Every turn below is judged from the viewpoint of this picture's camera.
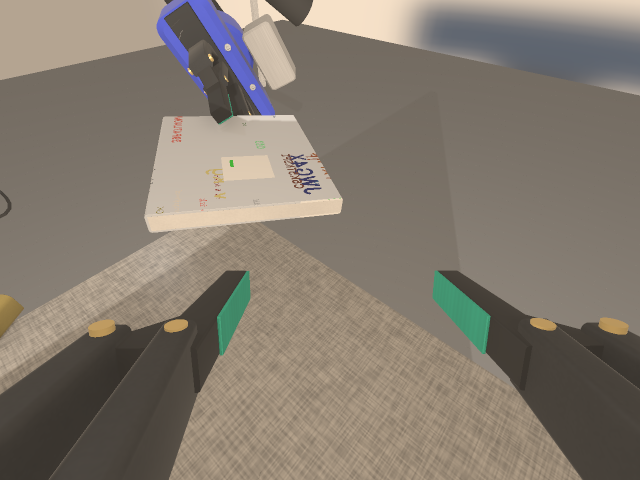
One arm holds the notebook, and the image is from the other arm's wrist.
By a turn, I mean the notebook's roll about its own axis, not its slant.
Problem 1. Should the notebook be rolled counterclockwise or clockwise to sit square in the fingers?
counterclockwise
